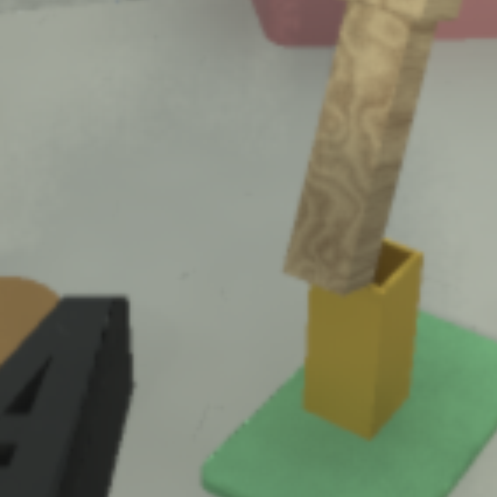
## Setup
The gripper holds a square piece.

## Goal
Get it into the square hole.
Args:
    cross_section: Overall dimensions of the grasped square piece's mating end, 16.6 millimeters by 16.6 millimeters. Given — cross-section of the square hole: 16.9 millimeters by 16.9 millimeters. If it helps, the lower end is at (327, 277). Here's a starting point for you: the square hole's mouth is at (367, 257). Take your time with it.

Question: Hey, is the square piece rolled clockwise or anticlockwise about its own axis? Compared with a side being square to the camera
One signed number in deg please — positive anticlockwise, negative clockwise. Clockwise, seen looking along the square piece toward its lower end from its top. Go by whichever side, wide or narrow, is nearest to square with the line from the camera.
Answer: -22
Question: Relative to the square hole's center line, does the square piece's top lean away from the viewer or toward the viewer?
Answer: Away
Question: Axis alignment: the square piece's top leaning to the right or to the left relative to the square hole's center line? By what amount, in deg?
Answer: Right, 10 degrees
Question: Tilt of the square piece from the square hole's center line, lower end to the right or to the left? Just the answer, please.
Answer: Left
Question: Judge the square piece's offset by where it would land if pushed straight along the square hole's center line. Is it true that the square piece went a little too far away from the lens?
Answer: No
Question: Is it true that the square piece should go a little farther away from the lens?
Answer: Yes
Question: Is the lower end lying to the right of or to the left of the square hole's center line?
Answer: Left
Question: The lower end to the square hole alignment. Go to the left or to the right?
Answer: Right
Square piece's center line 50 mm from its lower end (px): (376, 77)
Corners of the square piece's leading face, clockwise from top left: (282, 272), (312, 260), (372, 283), (343, 296)
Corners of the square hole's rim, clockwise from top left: (321, 262), (356, 230), (413, 253), (380, 286)
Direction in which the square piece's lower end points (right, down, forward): [-0.23, 0.96, 0.15]
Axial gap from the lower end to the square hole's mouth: 3.3 mm
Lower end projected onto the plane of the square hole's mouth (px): (327, 288)
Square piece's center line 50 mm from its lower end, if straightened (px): (338, 95)
